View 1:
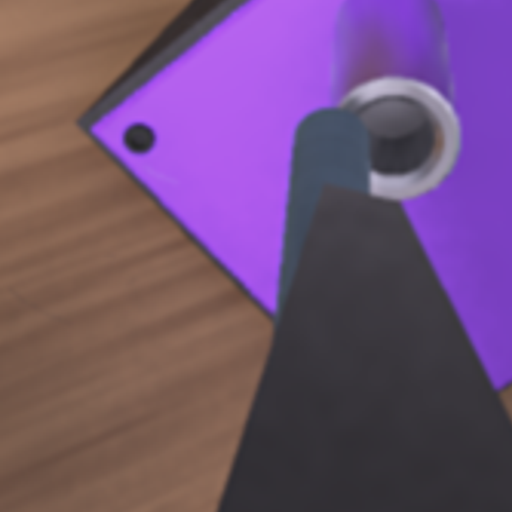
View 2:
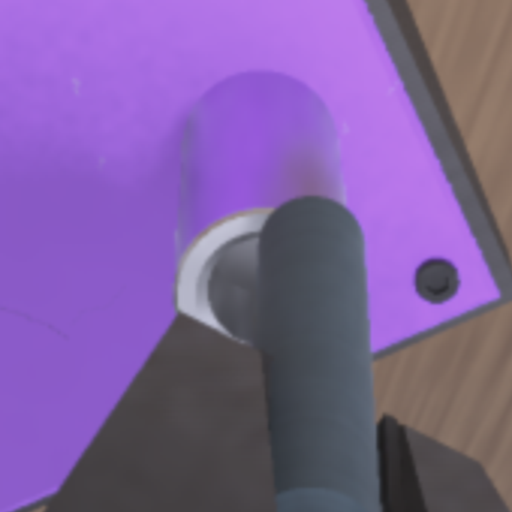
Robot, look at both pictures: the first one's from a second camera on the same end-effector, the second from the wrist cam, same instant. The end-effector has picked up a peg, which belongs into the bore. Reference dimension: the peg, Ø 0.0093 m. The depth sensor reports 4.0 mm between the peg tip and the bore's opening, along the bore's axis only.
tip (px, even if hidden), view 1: (331, 137)
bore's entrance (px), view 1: (393, 142)
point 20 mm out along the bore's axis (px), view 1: (396, 215)
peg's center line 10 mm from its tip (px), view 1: (329, 175)
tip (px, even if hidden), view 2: (311, 241)
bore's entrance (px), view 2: (265, 296)
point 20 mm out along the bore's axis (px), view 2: (268, 391)
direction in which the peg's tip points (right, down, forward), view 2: [-0.01, -0.47, 0.88]
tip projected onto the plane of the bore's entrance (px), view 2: (310, 224)
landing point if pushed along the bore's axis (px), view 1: (332, 124)
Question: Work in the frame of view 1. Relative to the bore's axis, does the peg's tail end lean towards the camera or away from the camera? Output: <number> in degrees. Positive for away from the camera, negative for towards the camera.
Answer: 2
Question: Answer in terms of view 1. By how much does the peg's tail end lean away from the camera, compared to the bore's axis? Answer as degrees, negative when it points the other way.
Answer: 2
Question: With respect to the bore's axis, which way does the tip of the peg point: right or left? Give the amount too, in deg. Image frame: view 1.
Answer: 0 deg
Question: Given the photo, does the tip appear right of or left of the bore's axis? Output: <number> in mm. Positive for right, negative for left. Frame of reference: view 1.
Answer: -7.6
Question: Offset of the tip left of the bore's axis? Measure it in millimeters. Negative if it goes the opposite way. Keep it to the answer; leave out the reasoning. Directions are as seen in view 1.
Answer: 7.6
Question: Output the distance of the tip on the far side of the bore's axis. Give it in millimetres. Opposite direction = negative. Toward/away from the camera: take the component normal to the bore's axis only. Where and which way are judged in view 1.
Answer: -2.3
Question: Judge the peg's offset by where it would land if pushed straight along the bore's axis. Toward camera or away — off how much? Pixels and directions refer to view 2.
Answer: 6.6 mm toward the camera.
